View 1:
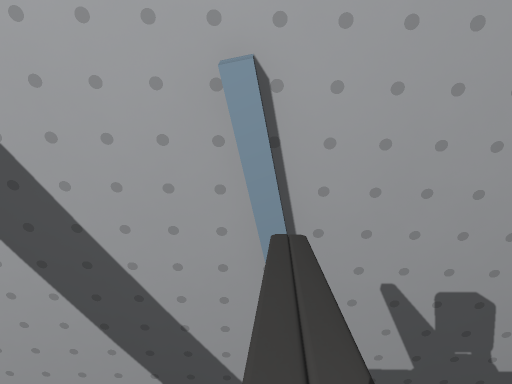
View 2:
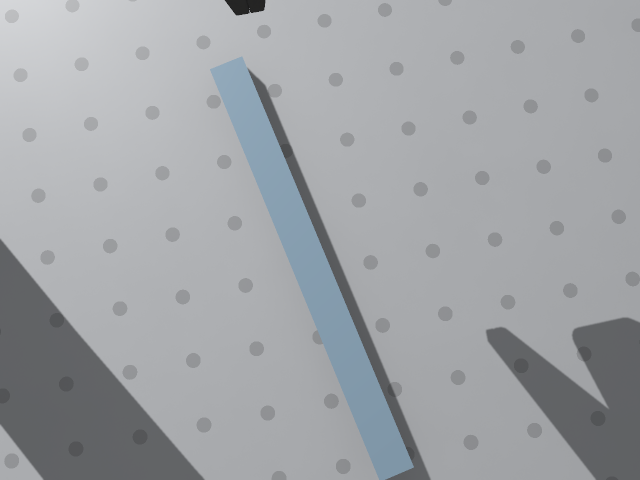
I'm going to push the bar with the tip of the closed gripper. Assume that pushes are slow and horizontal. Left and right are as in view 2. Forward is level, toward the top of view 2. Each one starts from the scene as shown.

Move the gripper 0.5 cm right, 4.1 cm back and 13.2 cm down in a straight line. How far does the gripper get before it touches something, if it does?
About 12.5 cm

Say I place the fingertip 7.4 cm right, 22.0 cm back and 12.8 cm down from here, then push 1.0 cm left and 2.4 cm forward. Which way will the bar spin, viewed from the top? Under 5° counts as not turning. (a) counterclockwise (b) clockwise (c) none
c

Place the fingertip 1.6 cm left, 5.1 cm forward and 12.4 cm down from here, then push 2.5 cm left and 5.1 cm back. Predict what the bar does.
It slides, and turns counterclockwise by about 10° (seen from above).

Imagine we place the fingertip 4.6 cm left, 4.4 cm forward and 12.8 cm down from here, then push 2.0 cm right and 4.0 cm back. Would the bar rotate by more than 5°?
No.
